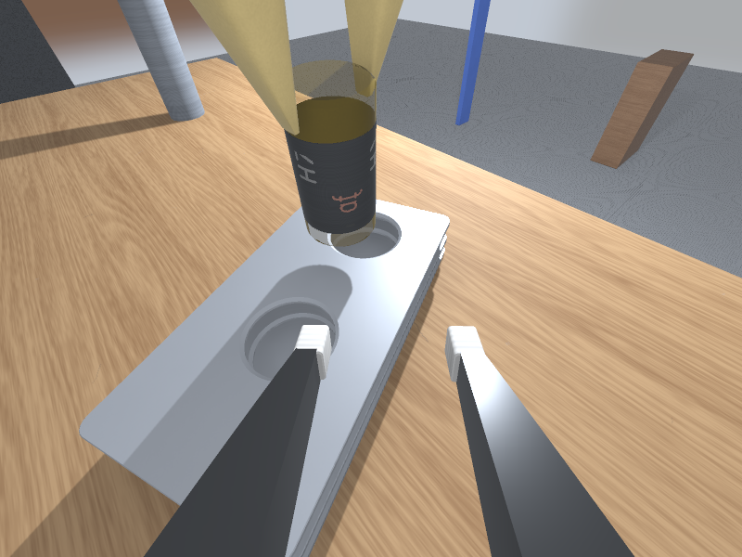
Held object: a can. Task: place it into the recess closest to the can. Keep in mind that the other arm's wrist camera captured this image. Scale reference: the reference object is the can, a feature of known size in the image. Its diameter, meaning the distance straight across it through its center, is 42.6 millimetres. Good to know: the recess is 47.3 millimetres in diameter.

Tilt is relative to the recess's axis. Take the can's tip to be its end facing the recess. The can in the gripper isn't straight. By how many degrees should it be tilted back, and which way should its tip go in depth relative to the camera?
6.5°, tip toward the camera

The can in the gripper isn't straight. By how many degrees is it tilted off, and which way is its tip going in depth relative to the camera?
6.5°, tip away from the camera

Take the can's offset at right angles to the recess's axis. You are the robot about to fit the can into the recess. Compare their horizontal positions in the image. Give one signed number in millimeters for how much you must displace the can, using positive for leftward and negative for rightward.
-14 mm

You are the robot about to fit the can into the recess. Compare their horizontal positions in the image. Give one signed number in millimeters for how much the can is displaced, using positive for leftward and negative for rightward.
+14 mm

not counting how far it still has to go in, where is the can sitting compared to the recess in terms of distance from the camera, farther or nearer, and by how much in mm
nearer, 12 mm
